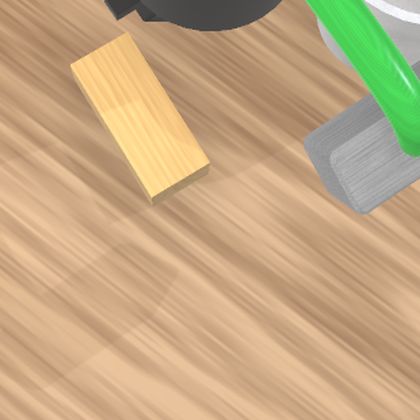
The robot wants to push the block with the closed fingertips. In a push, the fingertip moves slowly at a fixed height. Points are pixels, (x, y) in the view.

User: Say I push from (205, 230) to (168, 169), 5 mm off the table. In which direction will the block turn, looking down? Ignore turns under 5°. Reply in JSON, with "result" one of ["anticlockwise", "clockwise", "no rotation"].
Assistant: {"result": "no rotation"}
